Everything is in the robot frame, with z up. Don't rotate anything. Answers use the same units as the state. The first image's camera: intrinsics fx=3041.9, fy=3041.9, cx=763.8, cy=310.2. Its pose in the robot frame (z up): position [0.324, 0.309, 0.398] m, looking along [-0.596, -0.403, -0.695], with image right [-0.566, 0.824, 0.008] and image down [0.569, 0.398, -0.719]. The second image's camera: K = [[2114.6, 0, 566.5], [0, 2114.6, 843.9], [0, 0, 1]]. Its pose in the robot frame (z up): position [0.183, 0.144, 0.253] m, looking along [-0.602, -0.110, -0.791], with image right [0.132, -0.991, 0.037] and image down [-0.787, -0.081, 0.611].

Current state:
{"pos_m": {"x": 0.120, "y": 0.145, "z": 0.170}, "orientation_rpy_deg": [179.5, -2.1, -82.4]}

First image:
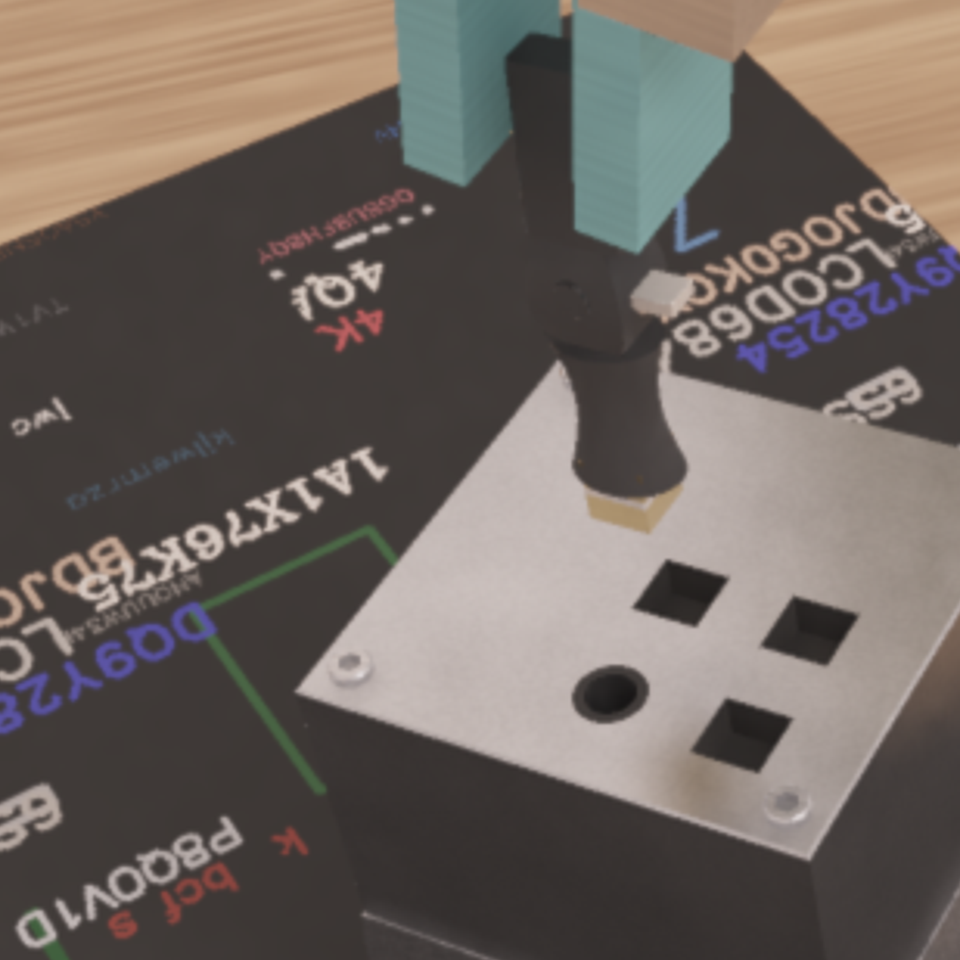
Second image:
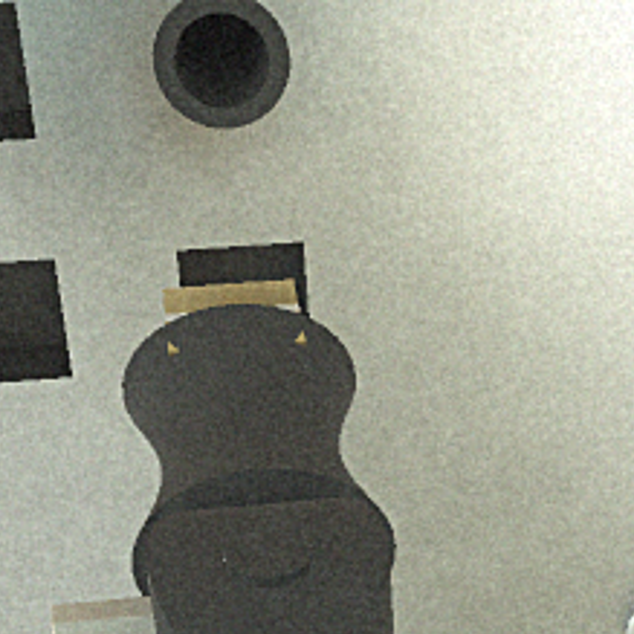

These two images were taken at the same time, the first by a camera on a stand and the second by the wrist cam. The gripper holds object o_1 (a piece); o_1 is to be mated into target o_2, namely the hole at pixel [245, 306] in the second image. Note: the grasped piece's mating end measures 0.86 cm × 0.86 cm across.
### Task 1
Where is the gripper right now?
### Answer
{"x": 0.120, "y": 0.145, "z": 0.170}
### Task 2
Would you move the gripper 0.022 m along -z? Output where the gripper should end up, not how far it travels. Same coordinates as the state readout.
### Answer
{"x": 0.120, "y": 0.145, "z": 0.148}
